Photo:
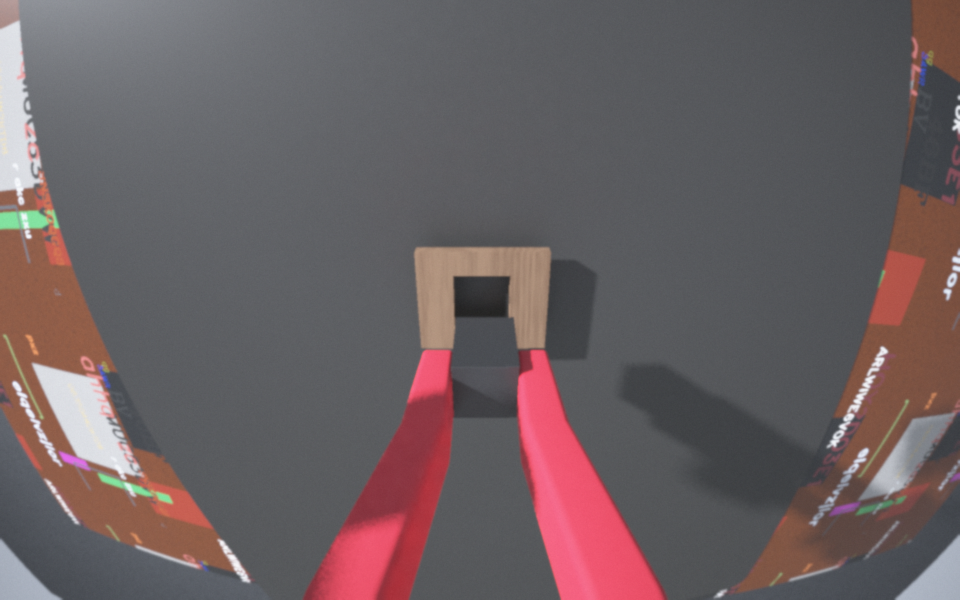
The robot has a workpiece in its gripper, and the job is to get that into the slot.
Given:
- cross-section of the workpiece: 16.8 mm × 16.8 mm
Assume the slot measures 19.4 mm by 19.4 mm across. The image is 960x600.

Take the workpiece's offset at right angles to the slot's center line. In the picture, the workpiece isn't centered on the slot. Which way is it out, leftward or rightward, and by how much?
Rightward, 1.0 mm
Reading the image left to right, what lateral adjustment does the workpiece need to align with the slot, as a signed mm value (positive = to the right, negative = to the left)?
-1.0 mm
